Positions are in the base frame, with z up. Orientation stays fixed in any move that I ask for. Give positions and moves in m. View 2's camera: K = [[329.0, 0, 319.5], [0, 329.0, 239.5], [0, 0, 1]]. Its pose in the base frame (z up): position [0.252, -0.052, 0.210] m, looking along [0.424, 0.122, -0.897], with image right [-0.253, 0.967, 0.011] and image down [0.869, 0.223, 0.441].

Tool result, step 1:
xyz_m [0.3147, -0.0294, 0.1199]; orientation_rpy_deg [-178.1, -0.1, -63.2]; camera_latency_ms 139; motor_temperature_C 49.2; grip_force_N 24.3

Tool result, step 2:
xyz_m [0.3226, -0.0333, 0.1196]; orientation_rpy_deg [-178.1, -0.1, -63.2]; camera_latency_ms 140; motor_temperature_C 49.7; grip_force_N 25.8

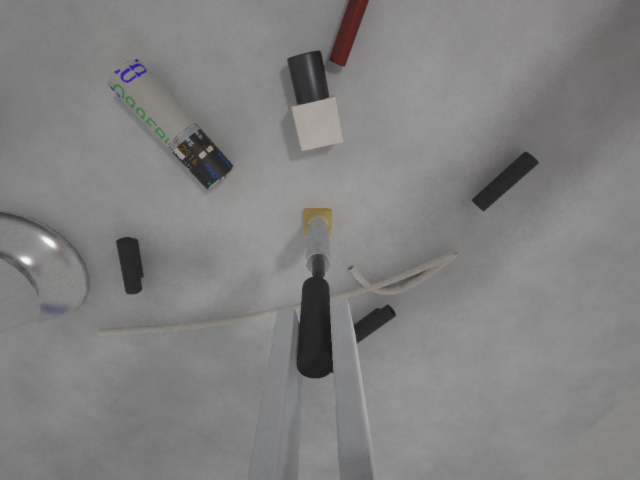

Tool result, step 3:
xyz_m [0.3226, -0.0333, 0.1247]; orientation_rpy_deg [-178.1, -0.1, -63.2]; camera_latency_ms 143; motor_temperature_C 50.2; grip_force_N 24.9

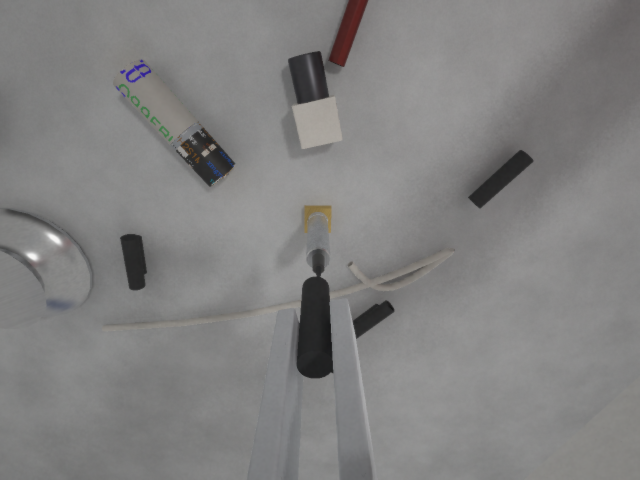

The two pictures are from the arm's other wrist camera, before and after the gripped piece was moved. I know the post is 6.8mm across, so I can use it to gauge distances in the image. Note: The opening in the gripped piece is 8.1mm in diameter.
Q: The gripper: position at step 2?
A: [0.3226, -0.0333, 0.1196]
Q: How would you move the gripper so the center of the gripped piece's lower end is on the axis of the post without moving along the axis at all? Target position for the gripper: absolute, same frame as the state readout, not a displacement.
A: [0.3333, -0.0292, 0.1247]
